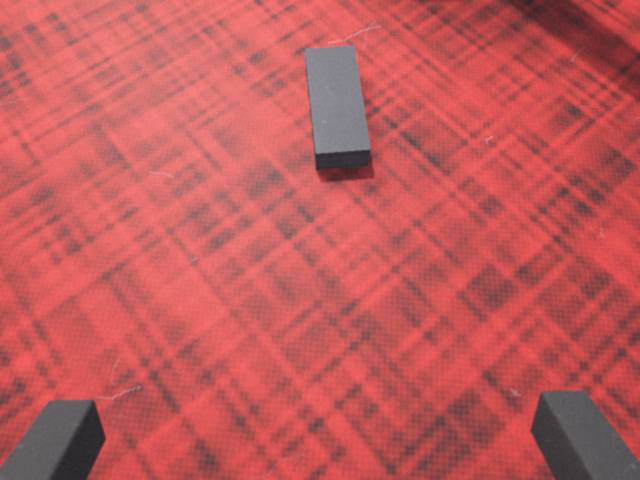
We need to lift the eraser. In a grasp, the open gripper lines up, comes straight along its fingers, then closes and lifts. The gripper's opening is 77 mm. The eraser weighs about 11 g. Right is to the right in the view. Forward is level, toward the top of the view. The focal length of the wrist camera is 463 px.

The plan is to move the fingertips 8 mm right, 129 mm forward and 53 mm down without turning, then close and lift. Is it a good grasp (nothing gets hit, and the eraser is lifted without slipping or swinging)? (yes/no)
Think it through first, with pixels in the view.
Open fingertips: (241, 71) and (437, 69)
Their height above the table: 20 mm
Way in: clear.
Between the pads: nothing. They close 5 mm to the side of it.
Answer: no
